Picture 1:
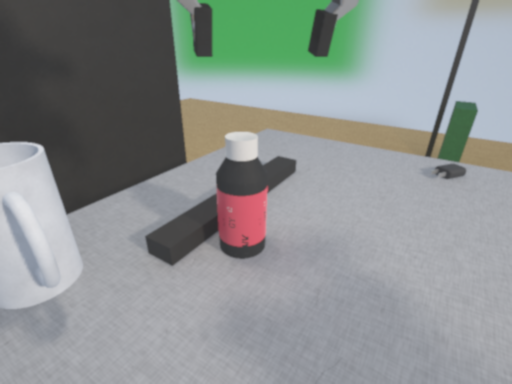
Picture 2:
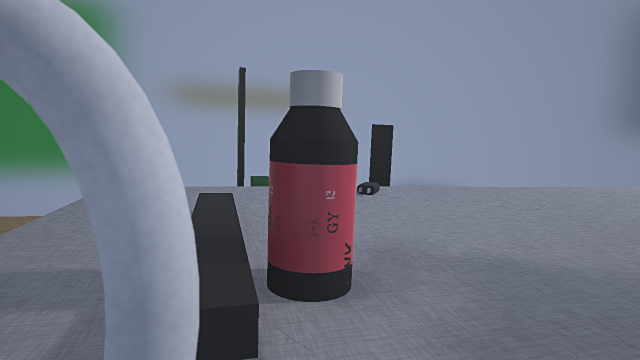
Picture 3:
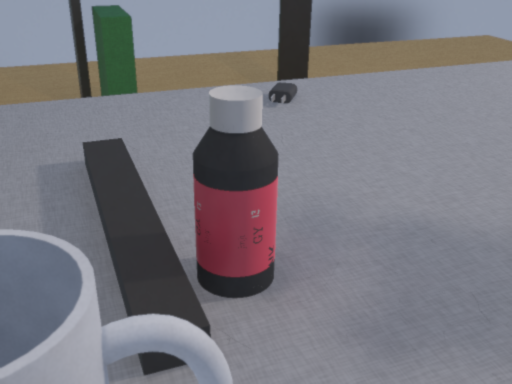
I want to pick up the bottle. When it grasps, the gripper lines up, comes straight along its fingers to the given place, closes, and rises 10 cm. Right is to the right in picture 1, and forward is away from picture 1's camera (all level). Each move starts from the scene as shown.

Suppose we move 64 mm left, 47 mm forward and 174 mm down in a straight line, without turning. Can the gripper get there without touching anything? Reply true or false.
false

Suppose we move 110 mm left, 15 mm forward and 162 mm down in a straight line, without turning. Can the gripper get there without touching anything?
No.

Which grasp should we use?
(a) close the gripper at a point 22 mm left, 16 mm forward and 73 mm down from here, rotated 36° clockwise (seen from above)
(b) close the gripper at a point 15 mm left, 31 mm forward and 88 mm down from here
(b)
